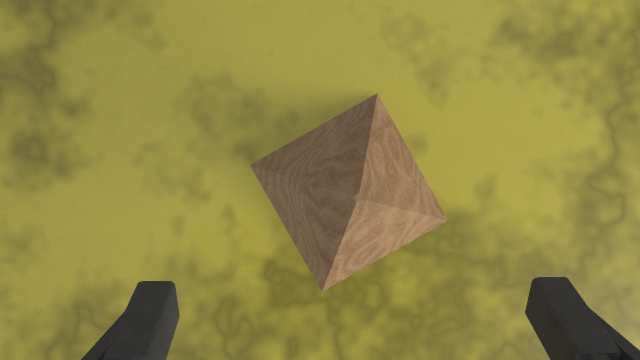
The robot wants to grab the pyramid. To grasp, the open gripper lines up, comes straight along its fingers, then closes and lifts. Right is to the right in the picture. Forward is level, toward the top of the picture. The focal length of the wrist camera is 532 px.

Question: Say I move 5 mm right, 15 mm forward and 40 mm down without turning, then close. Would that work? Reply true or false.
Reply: false
